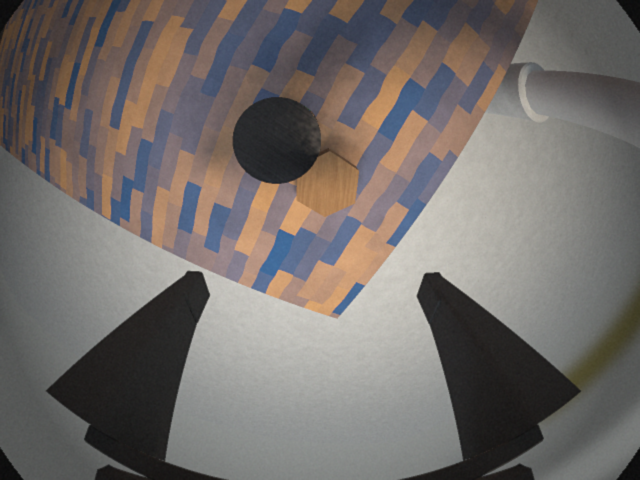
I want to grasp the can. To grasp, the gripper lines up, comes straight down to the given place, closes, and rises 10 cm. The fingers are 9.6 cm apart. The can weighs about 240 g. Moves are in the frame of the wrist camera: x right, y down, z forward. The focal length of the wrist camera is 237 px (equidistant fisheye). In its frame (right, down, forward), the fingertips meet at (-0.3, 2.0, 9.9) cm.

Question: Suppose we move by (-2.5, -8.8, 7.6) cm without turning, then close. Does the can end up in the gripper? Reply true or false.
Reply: true

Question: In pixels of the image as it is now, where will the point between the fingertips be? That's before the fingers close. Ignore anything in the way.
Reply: (284, 153)

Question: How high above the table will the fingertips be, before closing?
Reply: 8.8 cm

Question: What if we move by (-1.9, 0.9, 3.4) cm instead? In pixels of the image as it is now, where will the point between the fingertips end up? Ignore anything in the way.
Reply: (281, 290)

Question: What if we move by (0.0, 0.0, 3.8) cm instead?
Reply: (315, 274)

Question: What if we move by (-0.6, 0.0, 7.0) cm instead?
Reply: (307, 268)

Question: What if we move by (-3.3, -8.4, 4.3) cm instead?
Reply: (264, 141)
